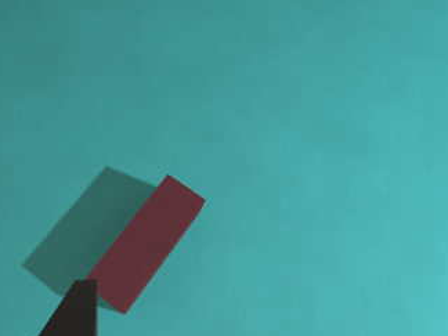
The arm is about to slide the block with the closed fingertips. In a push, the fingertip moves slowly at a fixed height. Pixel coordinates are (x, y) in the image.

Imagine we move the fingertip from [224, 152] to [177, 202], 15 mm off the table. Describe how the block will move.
It slides along with almost no turn.
